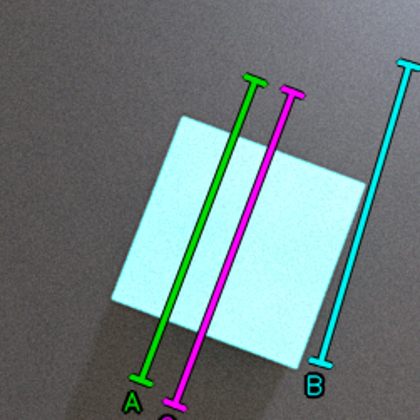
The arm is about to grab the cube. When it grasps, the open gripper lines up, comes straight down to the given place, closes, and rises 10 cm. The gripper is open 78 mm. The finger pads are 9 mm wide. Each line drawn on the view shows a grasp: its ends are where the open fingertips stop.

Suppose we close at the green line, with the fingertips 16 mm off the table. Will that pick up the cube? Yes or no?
Yes
